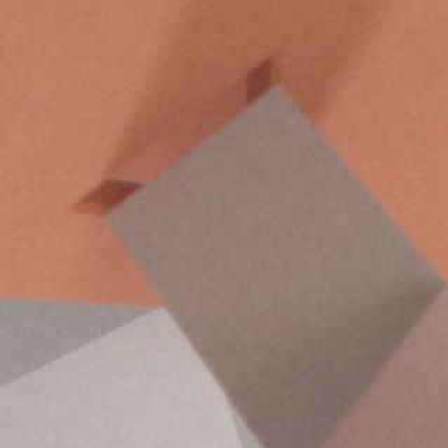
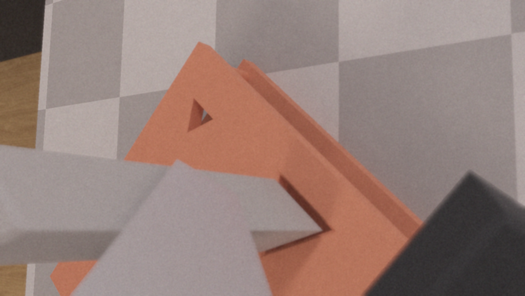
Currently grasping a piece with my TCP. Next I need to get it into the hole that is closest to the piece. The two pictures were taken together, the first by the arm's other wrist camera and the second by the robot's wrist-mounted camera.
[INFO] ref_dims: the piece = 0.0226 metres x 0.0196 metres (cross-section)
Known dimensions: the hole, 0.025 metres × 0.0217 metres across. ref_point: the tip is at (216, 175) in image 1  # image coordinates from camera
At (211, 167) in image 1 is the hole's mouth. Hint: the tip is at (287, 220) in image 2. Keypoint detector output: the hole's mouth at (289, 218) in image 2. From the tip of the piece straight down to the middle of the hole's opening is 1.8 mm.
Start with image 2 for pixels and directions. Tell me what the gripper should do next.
It's lined up and straight, so guide it straight in.
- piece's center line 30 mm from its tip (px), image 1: (357, 358)
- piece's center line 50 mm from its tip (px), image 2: (169, 217)
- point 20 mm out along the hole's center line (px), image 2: (250, 217)
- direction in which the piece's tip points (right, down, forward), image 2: [0.58, 0.11, 0.81]
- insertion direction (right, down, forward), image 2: [0.58, 0.11, 0.81]
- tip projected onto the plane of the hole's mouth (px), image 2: (290, 220)
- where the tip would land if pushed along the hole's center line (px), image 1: (208, 165)
